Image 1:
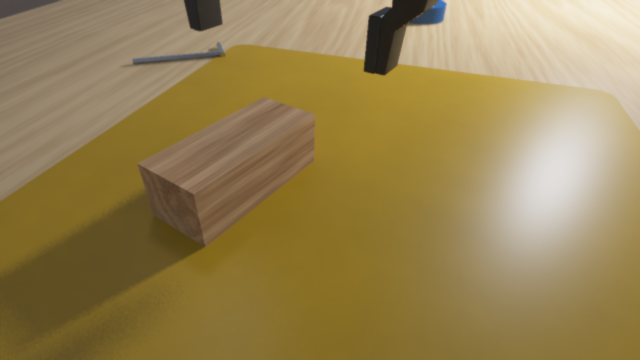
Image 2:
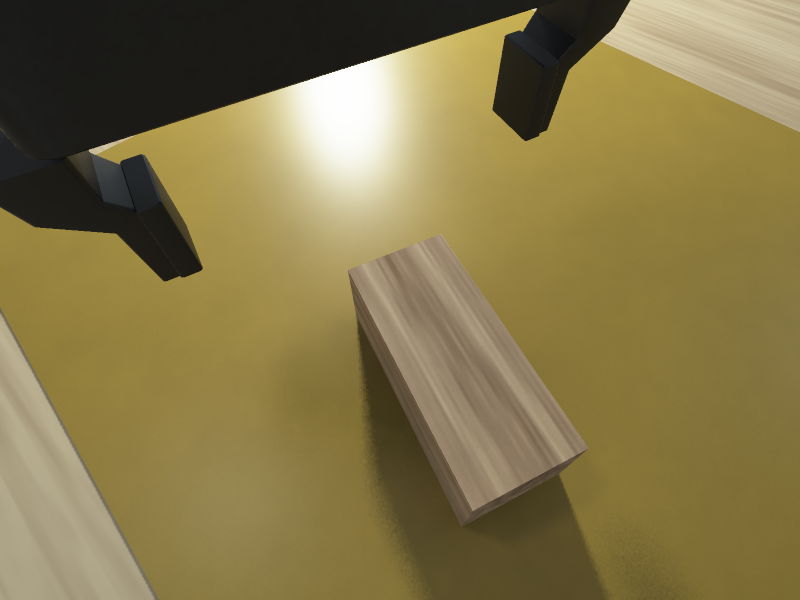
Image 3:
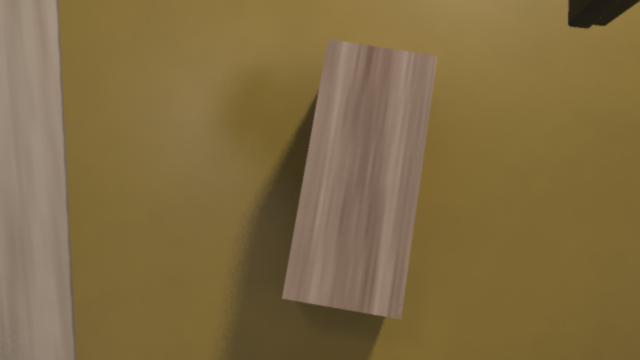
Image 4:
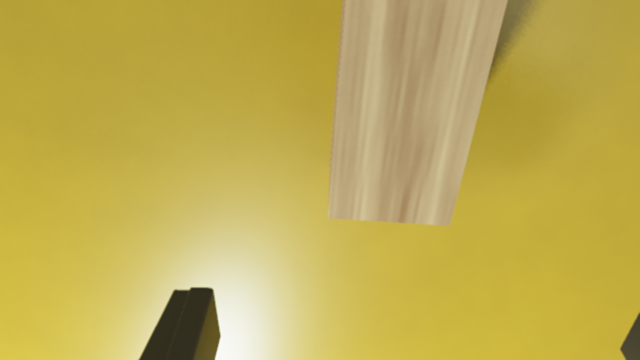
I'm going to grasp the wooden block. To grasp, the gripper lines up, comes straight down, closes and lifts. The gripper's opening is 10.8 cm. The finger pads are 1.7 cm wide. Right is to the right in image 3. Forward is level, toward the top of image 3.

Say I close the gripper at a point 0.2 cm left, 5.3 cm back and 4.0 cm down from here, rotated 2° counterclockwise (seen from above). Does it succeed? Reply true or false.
true
